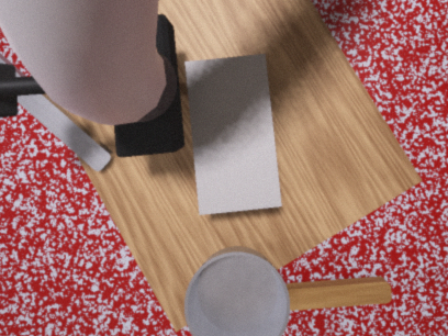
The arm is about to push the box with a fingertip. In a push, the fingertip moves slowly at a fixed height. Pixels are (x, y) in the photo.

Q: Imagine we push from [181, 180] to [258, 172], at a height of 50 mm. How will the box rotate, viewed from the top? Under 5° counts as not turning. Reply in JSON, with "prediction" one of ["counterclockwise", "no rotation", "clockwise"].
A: {"prediction": "counterclockwise"}
